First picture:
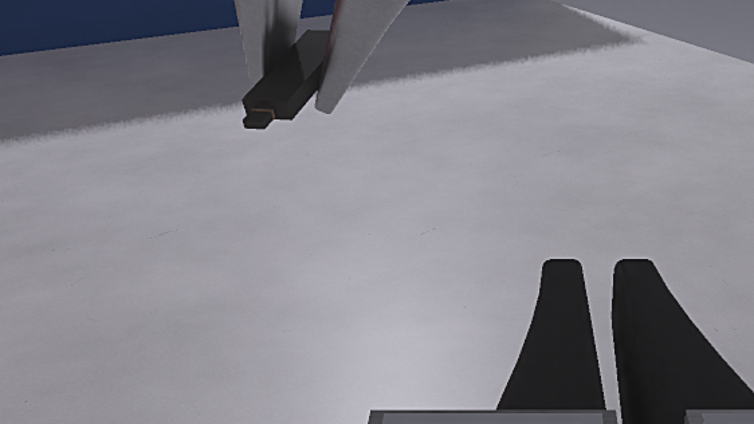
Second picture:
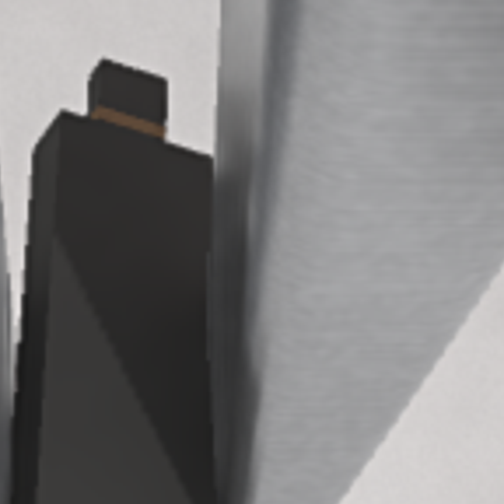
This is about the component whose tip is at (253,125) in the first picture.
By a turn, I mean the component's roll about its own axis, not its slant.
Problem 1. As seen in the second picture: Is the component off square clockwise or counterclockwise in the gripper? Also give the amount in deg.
Clockwise, 26 degrees
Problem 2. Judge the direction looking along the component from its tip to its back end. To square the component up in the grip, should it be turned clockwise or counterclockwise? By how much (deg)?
Clockwise, 26 degrees
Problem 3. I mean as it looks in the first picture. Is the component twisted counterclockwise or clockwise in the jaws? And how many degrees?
Counterclockwise, 26 degrees
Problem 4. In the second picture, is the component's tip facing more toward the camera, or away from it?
Away
